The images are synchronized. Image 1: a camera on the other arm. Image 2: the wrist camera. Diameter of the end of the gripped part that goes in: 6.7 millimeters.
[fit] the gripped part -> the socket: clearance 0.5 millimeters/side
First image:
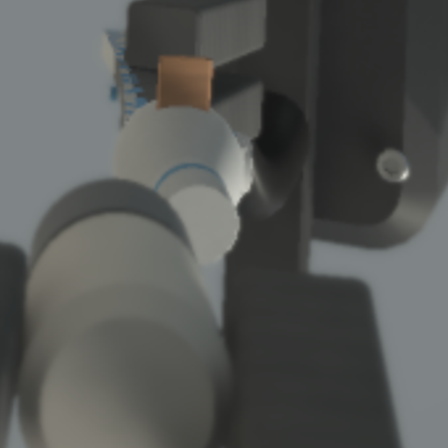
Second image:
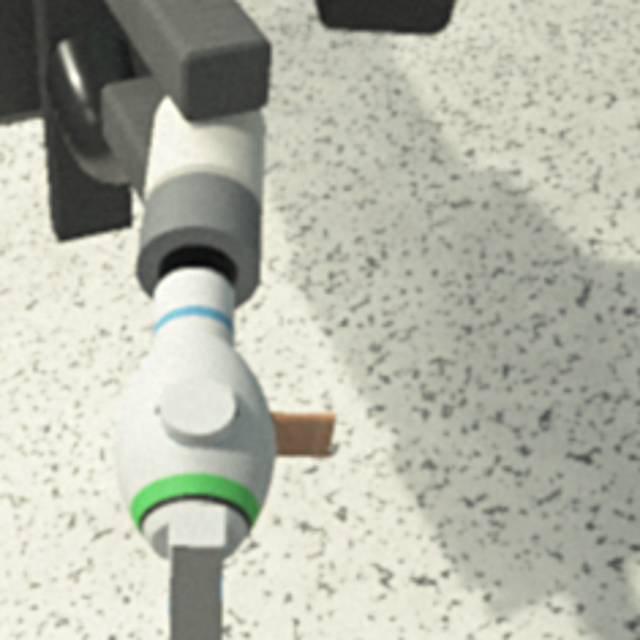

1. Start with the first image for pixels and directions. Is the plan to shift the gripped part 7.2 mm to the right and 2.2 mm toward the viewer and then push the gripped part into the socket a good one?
Not yet. That move goes the wrong way. Swing the gripped part's rear end 4° away from the viewer, pivoting on its leading end. Shift the gripped part 7.2 mm to the left and 2.2 mm toward the viewer. Then guide it straight in.
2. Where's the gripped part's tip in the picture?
(198, 225)
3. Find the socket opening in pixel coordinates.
(111, 262)
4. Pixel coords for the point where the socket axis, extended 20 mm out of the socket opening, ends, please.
(102, 190)
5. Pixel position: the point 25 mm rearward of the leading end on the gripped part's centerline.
(167, 137)
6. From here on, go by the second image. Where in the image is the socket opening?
(198, 273)
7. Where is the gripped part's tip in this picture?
(194, 296)
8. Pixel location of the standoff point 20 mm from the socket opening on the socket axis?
(183, 439)
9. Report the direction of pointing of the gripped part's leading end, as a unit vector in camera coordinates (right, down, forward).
[0.01, -0.70, 0.72]
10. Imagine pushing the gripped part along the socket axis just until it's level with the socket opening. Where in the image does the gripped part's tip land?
(201, 213)
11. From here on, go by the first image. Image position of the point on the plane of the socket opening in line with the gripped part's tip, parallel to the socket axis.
(214, 267)
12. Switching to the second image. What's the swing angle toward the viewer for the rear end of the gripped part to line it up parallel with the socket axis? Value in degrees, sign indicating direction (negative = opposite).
1
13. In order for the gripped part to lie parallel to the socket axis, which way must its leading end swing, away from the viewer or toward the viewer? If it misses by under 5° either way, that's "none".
none
